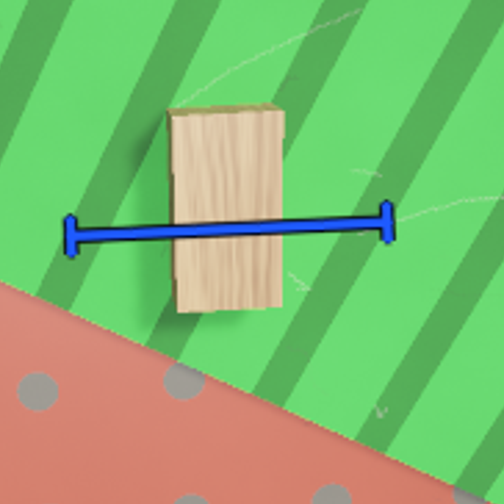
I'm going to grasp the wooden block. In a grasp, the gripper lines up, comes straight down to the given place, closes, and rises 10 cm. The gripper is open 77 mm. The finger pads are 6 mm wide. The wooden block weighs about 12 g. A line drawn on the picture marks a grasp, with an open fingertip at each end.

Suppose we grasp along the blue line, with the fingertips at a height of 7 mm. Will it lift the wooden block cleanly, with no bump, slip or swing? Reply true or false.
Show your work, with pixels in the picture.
Open fingertips: (70, 236) and (387, 222)
Way in: clear.
The fingers overlap it by 10 mm from their tips.
Width at the pads: 24 mm
Once gripped, the pads press on it head-on.
Weight: about 12 g
Center of mass: (224, 207), 6 mm horizontally from the middle of where it's gripped
The pads can hold that.
Answer: true
